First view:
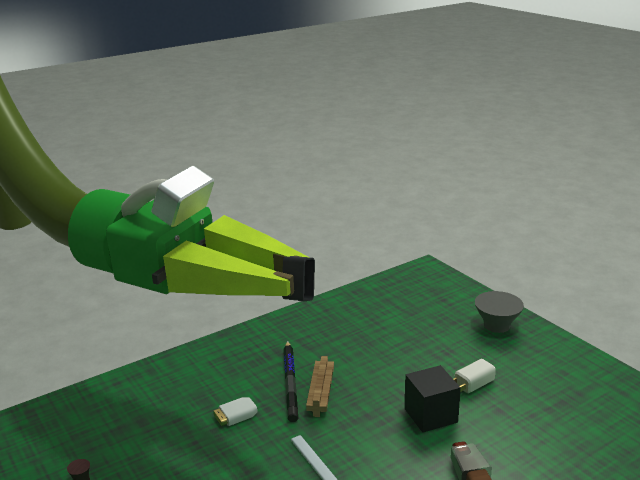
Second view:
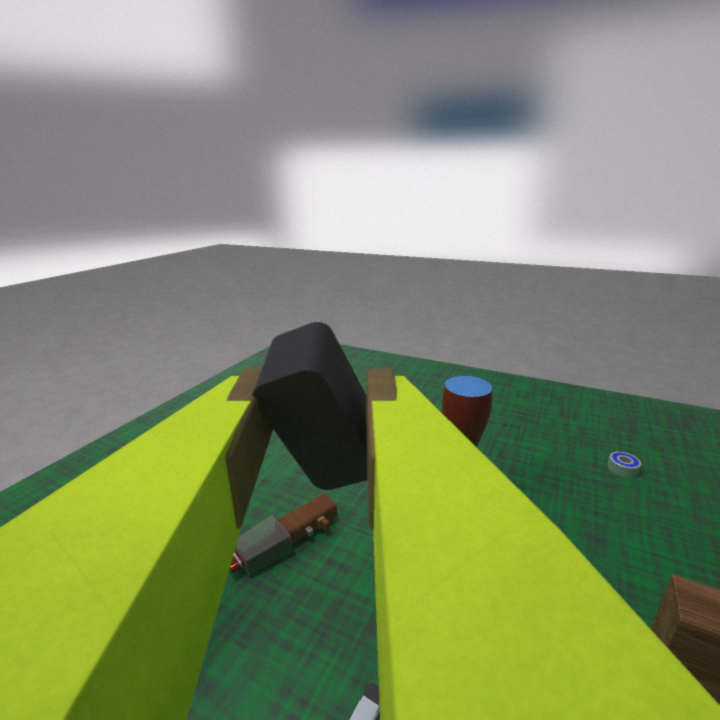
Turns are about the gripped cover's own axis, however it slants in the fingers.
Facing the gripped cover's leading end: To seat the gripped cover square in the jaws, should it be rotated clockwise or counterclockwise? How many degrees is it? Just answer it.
Counterclockwise, 23 degrees
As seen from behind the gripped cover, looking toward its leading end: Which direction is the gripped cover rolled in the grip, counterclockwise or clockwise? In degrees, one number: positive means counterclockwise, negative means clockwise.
23
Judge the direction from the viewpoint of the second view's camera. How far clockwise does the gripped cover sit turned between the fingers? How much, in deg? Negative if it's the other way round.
-23
